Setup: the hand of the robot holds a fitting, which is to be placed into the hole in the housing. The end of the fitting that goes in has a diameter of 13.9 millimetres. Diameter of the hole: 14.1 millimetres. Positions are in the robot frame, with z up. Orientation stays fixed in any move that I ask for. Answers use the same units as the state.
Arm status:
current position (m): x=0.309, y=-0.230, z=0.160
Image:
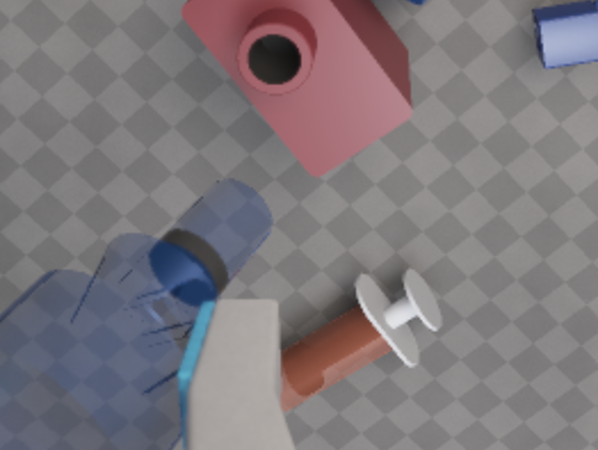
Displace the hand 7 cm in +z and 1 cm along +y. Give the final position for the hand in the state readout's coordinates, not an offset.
x=0.309, y=-0.220, z=0.230
